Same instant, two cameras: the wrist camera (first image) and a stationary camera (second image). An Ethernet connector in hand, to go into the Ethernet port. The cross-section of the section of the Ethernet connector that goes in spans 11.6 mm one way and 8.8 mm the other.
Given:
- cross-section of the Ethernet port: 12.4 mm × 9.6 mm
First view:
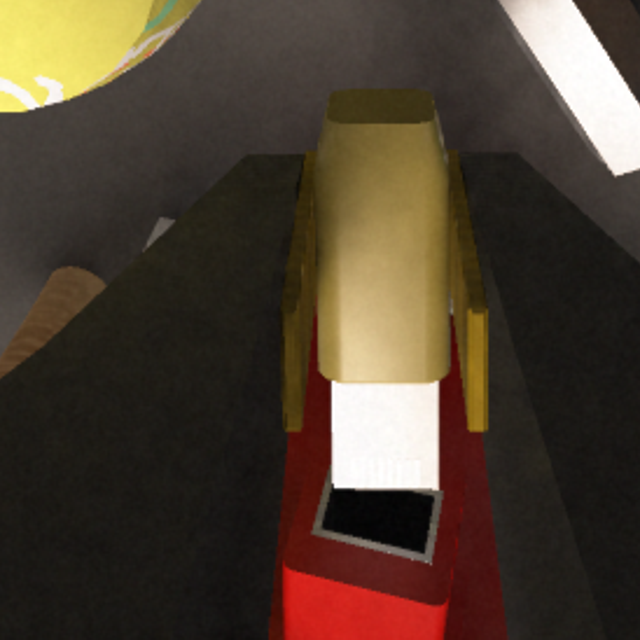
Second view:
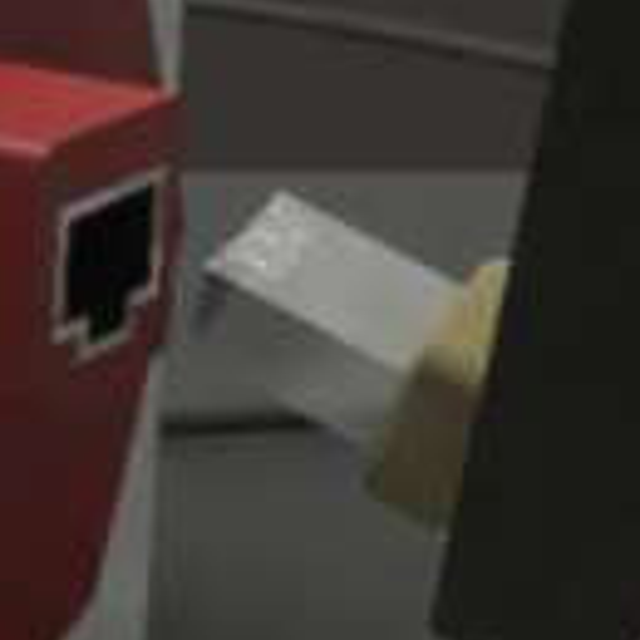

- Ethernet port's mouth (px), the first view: (378, 512)
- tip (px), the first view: (385, 471)
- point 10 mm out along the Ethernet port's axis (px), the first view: (382, 460)
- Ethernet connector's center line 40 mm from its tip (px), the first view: (381, 137)
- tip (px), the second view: (229, 267)
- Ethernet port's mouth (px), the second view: (109, 253)
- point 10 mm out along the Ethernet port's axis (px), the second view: (240, 280)
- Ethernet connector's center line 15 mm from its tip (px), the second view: (426, 372)
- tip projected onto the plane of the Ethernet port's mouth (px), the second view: (106, 242)
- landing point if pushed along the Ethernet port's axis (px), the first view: (381, 520)
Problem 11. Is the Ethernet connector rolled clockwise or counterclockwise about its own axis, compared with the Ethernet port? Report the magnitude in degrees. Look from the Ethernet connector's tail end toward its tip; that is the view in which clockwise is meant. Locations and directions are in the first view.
counterclockwise, 11 degrees
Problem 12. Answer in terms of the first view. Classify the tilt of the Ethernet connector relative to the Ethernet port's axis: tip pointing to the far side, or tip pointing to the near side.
near side
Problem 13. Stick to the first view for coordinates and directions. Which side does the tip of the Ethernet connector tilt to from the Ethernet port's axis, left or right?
right
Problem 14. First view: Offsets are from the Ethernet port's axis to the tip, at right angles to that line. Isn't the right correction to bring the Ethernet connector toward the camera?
No
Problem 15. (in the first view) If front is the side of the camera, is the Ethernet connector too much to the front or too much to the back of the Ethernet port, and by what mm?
Too much to the front, 1.0 mm.
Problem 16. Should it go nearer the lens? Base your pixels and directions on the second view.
No
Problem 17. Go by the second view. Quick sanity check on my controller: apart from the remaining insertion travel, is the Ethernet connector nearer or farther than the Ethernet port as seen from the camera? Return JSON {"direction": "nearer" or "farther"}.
{"direction": "nearer"}
